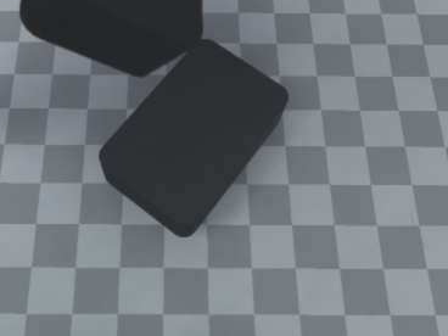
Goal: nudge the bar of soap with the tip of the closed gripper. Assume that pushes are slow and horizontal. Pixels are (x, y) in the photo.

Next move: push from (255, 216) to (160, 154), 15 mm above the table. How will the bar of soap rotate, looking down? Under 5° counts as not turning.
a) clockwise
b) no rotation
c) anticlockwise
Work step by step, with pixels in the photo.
In the photo, it goes mostly left.
The center of mass is at (195, 135).
The push's line passes below the center of mass.
Pushing left, below the center of mass, turns it clockwise.
Answer: a
